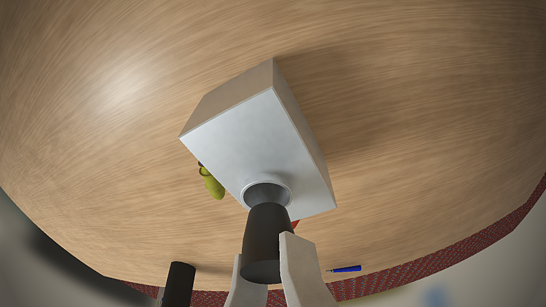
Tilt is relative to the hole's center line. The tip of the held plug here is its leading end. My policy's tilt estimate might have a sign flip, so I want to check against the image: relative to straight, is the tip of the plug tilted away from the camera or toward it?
The tip is tilted away from the camera.
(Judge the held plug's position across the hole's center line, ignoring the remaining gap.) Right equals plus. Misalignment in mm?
1.3 mm
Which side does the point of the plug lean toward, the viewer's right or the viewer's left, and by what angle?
The viewer's left, 3°
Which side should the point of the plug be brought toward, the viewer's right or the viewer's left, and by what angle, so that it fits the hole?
The viewer's right, 3°
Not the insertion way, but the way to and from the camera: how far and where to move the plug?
1.7 mm closer to the camera
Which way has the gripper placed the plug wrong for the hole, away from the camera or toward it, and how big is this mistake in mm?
Away from the camera, 1.7 mm.
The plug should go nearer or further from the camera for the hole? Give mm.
Nearer, 1.7 mm.
